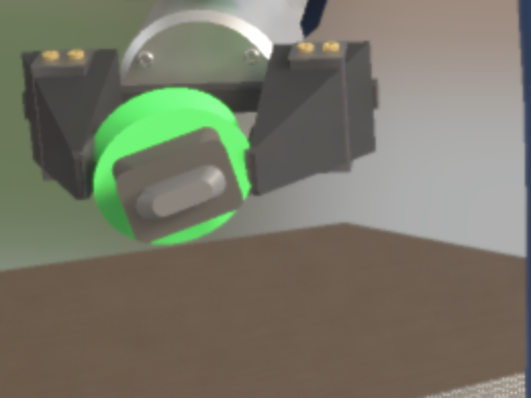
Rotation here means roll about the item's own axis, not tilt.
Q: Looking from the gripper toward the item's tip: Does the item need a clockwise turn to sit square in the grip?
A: No
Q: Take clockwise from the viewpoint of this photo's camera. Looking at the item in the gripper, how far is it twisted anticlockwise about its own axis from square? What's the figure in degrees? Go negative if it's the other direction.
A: 16
